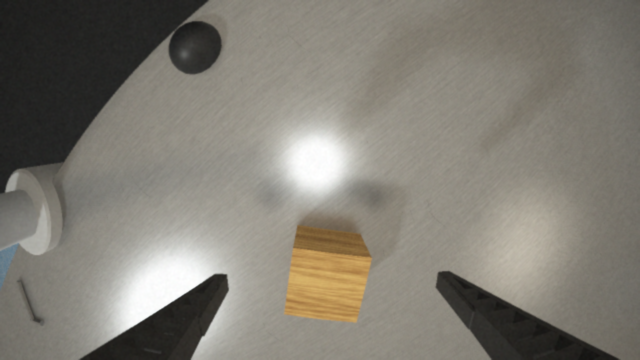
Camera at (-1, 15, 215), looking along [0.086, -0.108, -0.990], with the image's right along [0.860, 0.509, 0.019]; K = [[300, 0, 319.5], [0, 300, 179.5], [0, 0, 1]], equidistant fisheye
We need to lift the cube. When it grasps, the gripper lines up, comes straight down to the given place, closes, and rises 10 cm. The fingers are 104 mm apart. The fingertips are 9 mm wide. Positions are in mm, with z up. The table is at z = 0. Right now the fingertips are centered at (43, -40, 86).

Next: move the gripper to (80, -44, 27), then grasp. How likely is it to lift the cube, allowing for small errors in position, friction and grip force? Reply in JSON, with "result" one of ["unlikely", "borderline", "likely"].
{"result": "unlikely"}

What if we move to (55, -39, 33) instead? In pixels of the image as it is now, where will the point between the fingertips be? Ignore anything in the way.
(346, 254)

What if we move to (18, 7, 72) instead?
(339, 173)

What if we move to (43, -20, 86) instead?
(357, 252)

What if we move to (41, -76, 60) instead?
(297, 309)
